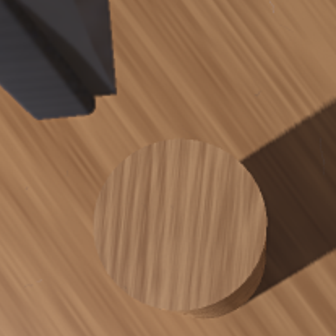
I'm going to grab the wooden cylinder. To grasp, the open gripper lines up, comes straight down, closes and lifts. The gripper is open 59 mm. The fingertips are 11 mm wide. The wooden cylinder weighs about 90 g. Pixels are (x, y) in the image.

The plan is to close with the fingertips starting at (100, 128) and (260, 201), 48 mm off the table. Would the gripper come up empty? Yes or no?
Yes
